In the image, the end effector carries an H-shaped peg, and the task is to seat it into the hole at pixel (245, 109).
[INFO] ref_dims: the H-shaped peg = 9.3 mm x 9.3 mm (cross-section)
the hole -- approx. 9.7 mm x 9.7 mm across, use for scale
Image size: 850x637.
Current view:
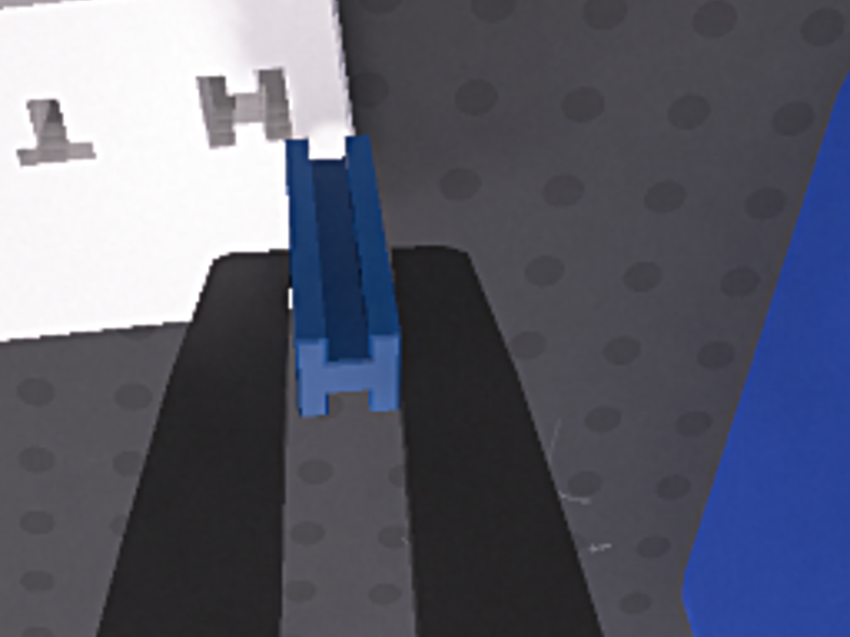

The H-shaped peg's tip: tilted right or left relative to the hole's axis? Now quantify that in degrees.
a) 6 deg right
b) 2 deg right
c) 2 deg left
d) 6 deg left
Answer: c

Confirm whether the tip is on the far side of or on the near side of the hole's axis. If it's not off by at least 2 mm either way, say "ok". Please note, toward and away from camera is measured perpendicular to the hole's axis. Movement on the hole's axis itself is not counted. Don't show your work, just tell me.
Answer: Far side

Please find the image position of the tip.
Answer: (327, 169)

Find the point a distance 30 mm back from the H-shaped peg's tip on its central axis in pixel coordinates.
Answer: (348, 377)

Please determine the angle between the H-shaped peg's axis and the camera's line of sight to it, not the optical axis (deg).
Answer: 38 deg

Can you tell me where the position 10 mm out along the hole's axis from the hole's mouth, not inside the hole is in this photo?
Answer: (242, 164)

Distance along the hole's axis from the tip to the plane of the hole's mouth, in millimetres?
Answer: 5.4 mm

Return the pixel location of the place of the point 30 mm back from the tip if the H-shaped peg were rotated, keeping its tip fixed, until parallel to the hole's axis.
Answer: (335, 378)

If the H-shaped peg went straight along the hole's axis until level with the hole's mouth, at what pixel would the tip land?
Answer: (326, 140)

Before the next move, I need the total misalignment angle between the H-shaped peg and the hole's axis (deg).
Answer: 2 deg

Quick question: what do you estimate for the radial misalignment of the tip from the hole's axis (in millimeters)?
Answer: 10.1 mm
